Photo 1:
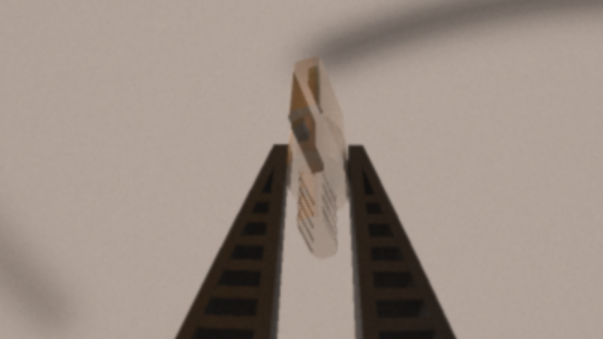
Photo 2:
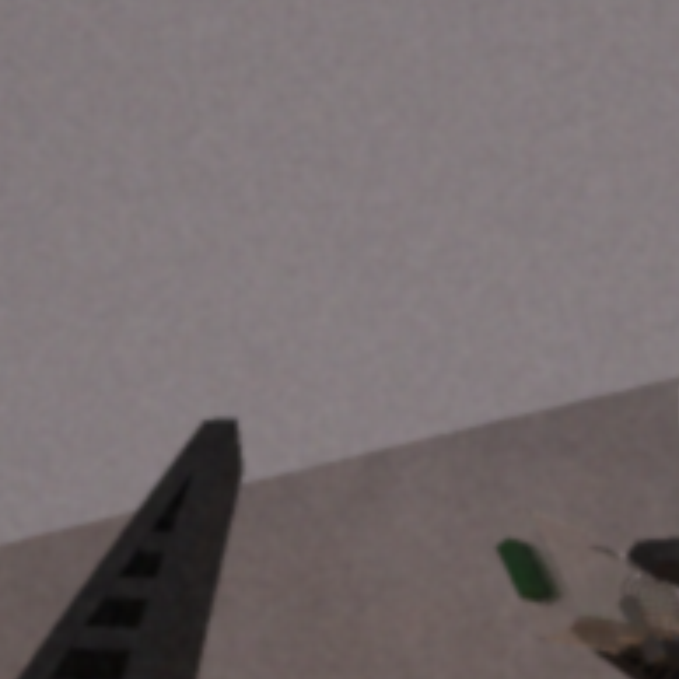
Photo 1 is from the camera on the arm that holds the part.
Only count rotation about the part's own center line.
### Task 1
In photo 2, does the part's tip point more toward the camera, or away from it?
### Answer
Toward

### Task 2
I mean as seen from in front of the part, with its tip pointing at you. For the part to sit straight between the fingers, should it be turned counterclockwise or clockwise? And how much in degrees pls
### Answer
Counterclockwise, 20 degrees

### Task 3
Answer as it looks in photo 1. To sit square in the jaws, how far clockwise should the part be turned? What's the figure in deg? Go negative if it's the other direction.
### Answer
20
